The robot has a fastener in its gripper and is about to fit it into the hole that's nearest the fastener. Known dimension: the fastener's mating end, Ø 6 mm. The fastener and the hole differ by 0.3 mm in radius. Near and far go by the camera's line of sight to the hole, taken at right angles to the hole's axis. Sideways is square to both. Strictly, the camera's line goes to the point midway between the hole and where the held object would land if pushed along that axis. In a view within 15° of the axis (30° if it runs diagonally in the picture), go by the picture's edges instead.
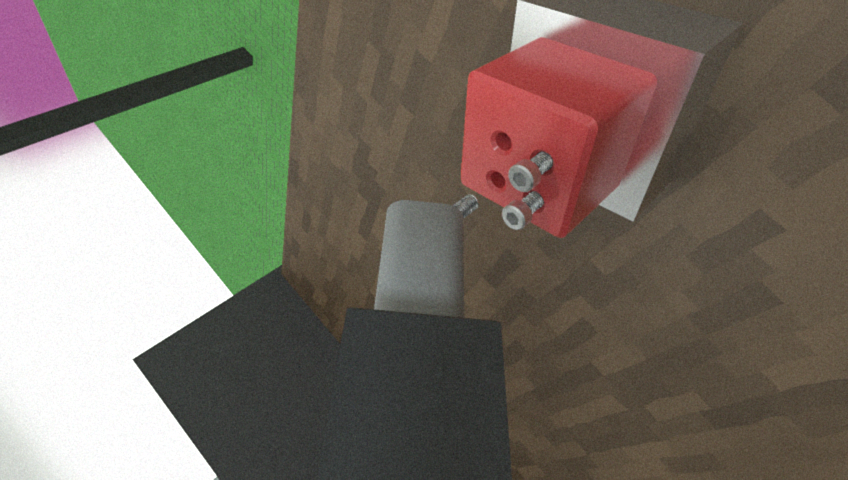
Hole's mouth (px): x=495, y=181
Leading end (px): x=472, y=201
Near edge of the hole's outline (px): x=501, y=177
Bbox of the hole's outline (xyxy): [488, 173, 503, 189]
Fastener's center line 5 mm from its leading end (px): x=463, y=208
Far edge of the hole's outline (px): x=490, y=185
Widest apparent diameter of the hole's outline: 18 px
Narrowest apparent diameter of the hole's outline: 13 px
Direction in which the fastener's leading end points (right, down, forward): [0.69, -0.50, 0.52]
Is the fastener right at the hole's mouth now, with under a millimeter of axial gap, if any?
No
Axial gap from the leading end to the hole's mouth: 1.28 cm
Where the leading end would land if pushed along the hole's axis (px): x=494, y=185
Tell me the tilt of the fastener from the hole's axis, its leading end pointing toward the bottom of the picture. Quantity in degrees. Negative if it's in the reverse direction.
0
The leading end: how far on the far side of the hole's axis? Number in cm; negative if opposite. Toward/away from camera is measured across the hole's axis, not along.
0.15
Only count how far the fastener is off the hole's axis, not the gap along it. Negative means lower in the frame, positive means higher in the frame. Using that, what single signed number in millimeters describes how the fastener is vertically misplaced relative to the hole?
-0.8 mm
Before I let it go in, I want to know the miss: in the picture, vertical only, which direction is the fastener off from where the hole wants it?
Down
